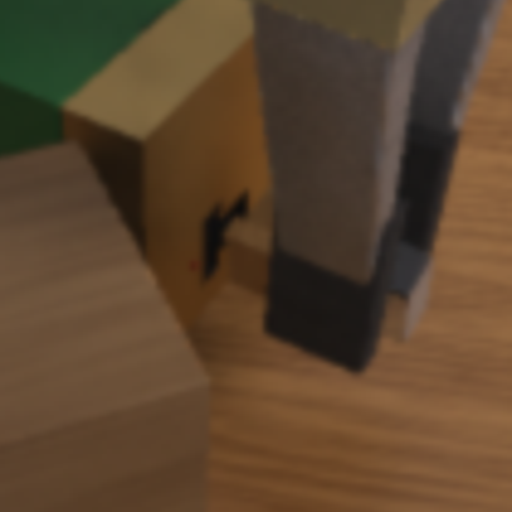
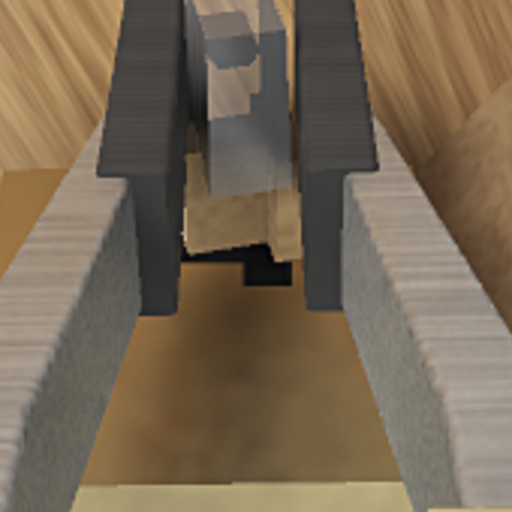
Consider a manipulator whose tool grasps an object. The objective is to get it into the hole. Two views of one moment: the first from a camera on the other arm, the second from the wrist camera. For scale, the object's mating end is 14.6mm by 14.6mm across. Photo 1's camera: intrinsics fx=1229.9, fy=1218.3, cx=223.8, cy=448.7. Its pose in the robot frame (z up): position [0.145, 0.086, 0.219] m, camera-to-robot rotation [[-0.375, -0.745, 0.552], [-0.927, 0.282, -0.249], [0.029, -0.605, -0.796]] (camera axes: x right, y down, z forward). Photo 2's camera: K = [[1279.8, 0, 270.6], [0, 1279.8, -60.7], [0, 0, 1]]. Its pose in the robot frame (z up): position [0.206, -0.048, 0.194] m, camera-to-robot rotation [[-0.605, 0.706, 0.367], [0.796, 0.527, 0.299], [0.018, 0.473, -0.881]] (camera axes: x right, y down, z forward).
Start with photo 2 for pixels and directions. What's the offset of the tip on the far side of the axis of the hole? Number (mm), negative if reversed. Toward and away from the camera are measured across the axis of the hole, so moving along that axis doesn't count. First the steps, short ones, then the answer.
Photo 2: tip at (239, 229), hole at (226, 240)
Photo 1: tip at (246, 229), hole at (225, 228)
Let g be the gap along the axis, d the offset away from photo 2's camera, and s the offset to the right in photo 2
s ≈ 1.7 mm
In photo 2 it looks 1.3 mm out along the axis: 0.75 g + 0.66 d = 1.3
In photo 1 it looks -1.4 mm across the axis (down is positive): 0.68 d + 0.74 s = -1.4
Solving: g = 5.2 mm, d = -3.9 mm
So: -3.9

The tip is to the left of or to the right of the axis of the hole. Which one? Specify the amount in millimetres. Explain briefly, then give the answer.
Tip at (239, 229), hole at (226, 240)
Gap along the axis ≈ 5.2 mm
Pushed straight in, it lands at (240, 261)
Its miss has a component of 13.0 px right
Scale that way ≈ 7.67 px/mm
Offset = 13.0 / 7.67 = 1.7 mm
So: Right, 1.7 mm

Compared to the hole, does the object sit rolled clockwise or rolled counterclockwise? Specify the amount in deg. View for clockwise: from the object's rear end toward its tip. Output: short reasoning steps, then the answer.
Across its tip, its midline runs from (185, 238) to (292, 221)
Matched to the hole, that would run from (185, 231) to (294, 228)
So it's rolled about 12° counterclockwise
So: Counterclockwise, 12°

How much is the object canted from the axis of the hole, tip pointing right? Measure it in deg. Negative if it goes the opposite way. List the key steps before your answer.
Tip at (239, 229)
30 mm back along its center line: (233, 28)
If it were straight, that would be at (237, 29)
The difference has a component of 3.7 px left
At about 8.61 px/mm, that's 3.7 / 8.61 = 0.4 mm
Its rear end leans asin(0.4 / 30) = 1° that way, so its tip points right
So: +1

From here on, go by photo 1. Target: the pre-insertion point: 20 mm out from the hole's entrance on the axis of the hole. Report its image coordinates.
(321, 269)

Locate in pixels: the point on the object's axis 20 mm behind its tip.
(346, 271)

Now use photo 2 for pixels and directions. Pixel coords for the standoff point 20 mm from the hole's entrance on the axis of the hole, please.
(224, 117)

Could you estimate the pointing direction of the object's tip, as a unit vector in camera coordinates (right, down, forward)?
[0.01, 0.89, 0.46]

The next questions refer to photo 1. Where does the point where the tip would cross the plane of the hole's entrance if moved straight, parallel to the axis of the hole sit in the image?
(221, 218)
